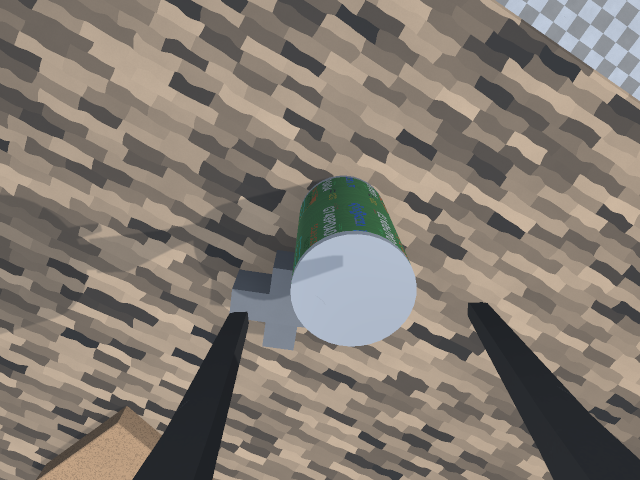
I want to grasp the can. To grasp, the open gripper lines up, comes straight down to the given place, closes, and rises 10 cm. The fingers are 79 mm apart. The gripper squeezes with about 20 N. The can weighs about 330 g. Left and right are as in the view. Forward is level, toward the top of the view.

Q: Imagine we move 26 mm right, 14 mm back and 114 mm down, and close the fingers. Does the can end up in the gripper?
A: No

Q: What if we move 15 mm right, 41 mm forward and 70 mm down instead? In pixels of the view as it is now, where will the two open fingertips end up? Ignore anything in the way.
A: (296, 163) and (465, 156)

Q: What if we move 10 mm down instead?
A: (251, 303) and (459, 294)

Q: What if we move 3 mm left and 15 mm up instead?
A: (233, 340) and (472, 331)

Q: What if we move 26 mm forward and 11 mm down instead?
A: (248, 240) and (467, 230)
